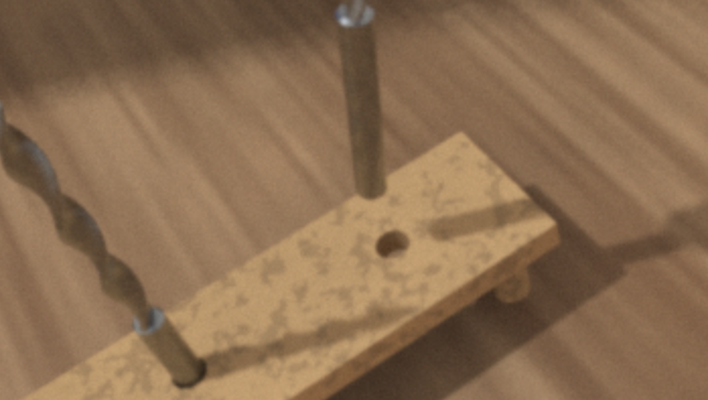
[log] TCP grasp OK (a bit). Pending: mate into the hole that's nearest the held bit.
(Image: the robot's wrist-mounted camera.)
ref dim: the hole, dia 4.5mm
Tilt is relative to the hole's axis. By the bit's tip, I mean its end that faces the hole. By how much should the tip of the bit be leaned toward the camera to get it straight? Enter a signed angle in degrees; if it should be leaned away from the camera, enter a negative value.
4°
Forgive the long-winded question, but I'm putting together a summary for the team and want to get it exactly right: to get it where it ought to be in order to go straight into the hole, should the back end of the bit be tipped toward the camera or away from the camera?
Away
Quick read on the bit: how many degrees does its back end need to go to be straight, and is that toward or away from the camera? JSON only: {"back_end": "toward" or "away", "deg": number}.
{"back_end": "away", "deg": 4}
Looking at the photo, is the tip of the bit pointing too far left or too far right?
It's pointing too far left.
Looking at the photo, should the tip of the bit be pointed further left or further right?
It should be pointed further right.
